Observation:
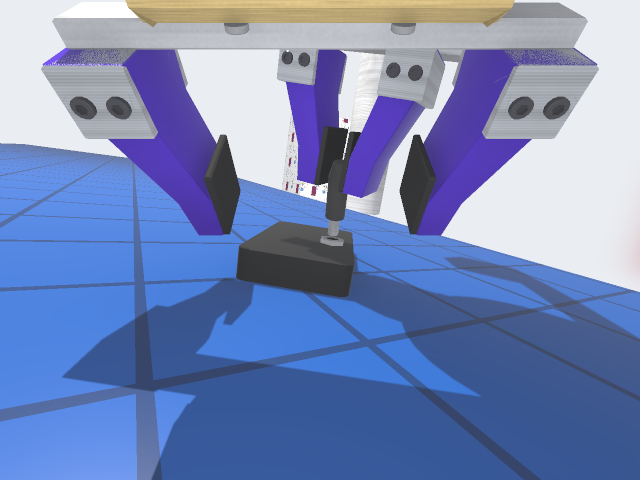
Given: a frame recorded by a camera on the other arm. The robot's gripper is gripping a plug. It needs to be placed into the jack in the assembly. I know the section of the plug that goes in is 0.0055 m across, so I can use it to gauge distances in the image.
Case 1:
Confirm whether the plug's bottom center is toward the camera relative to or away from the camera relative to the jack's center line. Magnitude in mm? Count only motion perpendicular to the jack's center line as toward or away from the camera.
Unclear from this view: somewhere between 3.0 mm away and 14.0 mm away. I'd look again from closer, or from another side.
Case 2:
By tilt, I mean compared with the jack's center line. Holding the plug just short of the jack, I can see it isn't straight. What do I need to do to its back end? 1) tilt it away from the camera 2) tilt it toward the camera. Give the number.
1
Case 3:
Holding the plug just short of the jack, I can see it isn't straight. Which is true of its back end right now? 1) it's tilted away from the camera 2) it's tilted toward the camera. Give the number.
2
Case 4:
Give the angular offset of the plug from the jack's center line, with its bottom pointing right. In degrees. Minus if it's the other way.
2
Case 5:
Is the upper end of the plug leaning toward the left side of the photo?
Yes
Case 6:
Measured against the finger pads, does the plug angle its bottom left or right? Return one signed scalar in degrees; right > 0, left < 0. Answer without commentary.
0
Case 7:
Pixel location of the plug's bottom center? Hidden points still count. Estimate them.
(332, 234)
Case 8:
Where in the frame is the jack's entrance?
(332, 238)
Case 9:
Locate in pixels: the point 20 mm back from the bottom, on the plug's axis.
(336, 200)
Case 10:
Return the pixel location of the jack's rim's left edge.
(326, 237)
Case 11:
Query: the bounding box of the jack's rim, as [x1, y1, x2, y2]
[326, 237, 338, 240]
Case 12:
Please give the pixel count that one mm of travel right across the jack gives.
2.0
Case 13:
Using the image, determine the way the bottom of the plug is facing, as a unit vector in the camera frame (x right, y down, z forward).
[-0.07, 0.83, 0.55]
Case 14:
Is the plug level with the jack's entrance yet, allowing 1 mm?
yes
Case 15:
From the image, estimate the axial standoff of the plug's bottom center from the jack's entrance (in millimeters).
0.9 mm
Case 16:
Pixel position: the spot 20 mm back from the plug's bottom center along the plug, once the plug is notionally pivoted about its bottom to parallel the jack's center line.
(338, 196)
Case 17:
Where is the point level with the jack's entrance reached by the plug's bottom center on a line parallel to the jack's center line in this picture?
(332, 236)
